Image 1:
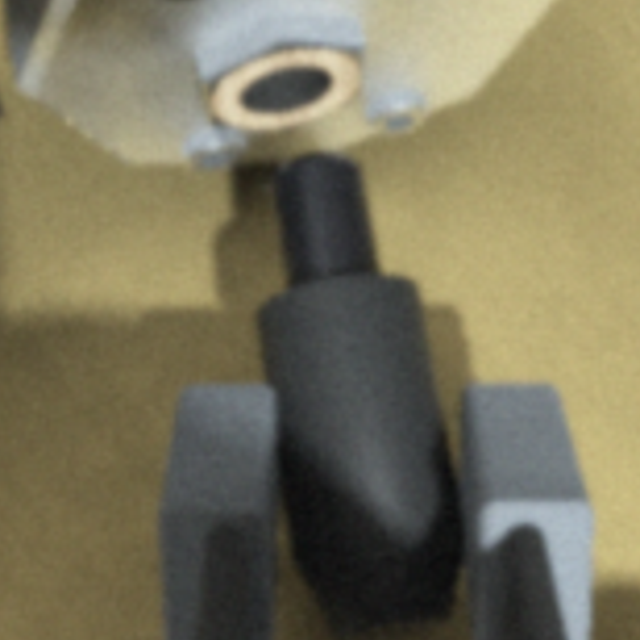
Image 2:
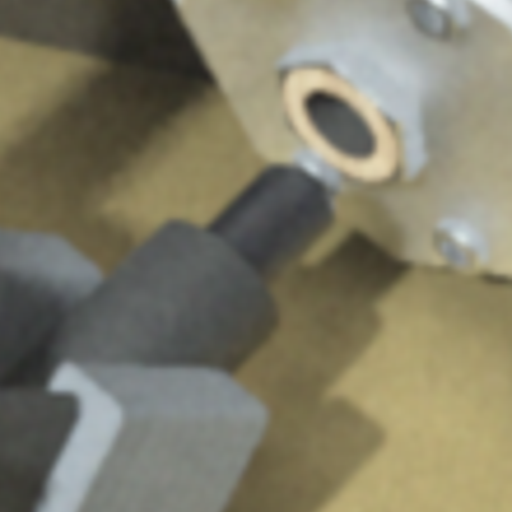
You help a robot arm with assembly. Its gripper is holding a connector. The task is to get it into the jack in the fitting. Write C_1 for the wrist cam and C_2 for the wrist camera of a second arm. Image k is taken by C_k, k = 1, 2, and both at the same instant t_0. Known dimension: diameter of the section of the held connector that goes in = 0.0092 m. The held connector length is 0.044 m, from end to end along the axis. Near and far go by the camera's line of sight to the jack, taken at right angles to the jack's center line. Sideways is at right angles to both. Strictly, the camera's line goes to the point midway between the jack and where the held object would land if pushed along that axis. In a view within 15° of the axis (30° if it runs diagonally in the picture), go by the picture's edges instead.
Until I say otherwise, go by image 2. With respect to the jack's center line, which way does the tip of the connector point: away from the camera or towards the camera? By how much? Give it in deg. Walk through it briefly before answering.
If it were straight, the connector would be seen about 60° from end-on
It's seen about 65° from end-on
Its tail end leans 65 - 60 = 5° away from the camera, so its tip points towards the camera
Answer: Towards, 5 degrees
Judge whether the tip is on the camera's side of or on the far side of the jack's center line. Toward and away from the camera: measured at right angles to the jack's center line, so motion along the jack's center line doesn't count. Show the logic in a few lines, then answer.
Image 2: tip at (309, 187), jack at (340, 124)
Image 1: tip at (313, 165), jack at (286, 90)
Let g be the gap along the axis, d the offset away from image 2's camera, and s the offset to the right in image 2
s ≈ 2.2 mm
In image 2 it looks 6.9 mm out along the axis: 0.85 g + 0.52 d = 6.9
In image 1 it looks 0.9 mm across the axis (right is positive): -0.62 d + 0.78 s = 0.9
Solving: g = 7.3 mm, d = 1.3 mm
Answer: Far side
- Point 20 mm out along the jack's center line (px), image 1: (332, 280)
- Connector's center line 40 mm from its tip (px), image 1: (387, 589)
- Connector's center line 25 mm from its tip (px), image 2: (143, 352)
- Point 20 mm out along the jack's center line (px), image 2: (219, 248)
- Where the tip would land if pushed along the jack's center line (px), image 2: (350, 144)
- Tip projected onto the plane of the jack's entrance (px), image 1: (297, 100)
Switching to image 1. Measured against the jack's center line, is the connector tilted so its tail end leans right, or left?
Left
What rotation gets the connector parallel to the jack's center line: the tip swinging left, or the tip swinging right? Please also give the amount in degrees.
Left, 4 degrees
